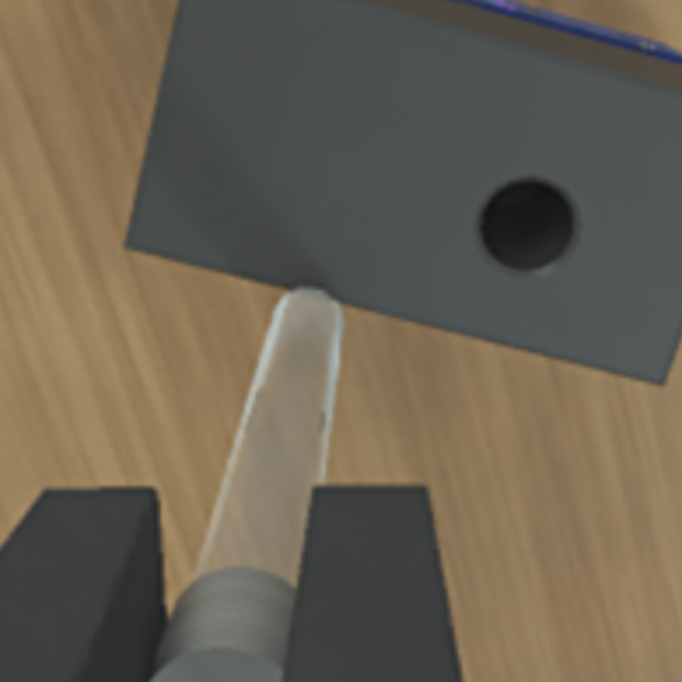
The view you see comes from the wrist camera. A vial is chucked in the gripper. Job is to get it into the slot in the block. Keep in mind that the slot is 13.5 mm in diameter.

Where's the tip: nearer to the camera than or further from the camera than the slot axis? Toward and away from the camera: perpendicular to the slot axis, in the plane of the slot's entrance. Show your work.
Tip at [308, 319], slot at [527, 227]
Gap along the axis ≈ 2.2 mm
Pushed straight in, it lands at [310, 314]
Its miss has a component of 76.3 px further from the camera
Scale that way ≈ 6.67 px/mm
Offset = 76.3 / 6.67 = 11.4 mm
Final answer: Further
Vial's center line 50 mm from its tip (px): [271, 495]
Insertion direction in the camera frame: [-0.01, -0.26, 0.97]
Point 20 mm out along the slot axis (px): [544, 272]
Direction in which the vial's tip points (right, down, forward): [-0.01, -0.26, 0.97]
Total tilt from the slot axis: 0 degrees
